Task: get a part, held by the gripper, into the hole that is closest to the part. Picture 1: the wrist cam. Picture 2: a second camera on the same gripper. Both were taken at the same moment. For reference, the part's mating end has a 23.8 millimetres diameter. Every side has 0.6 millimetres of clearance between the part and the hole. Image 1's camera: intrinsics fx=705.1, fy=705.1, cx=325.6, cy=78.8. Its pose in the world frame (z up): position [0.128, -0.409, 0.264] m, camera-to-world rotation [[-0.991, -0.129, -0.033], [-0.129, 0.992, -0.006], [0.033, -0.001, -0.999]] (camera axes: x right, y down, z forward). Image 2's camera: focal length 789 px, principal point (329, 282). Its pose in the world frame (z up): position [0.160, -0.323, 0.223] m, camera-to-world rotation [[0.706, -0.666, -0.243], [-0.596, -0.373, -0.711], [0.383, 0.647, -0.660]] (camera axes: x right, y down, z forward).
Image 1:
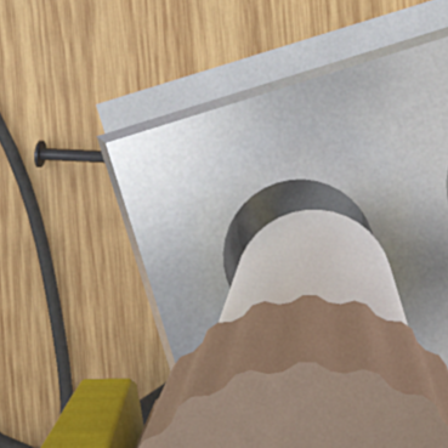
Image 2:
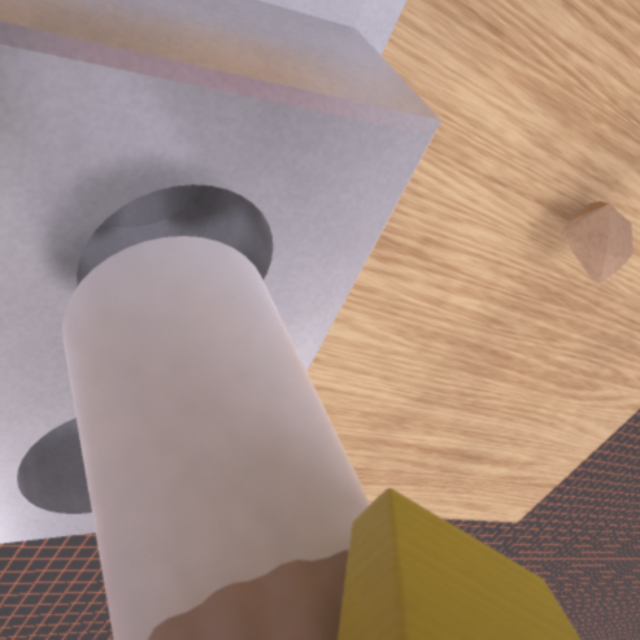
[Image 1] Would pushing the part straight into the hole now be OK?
No. Tilt the part's back end 4° up in the image, pivoting on its tip. Shift the part 2.2 mm left and 2.7 mm up in the image. Then push it straight in.
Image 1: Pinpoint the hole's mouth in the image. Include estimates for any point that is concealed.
(299, 255)
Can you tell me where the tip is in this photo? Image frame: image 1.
(314, 284)
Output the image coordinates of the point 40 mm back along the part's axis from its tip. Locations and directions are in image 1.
(310, 433)
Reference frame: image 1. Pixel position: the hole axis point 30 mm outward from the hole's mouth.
(298, 317)
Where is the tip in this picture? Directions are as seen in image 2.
(167, 314)
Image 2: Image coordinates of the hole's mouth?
(179, 267)
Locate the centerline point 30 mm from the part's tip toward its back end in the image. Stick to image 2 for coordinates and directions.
(235, 525)
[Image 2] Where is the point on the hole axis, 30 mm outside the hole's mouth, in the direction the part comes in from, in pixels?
(256, 457)
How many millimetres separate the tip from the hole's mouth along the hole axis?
7.5 mm
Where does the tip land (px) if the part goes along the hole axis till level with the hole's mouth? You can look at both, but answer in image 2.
(152, 273)
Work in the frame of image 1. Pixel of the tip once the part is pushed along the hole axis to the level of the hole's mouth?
(313, 271)
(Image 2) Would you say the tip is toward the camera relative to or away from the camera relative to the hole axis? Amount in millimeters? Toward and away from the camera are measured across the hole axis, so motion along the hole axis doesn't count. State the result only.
Toward, 0.6 mm
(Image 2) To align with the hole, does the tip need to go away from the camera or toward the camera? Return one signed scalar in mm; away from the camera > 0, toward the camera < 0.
+0.6
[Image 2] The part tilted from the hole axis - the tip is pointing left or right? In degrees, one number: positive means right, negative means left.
+1
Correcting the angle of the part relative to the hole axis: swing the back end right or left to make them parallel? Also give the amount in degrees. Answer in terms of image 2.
Right, 1°
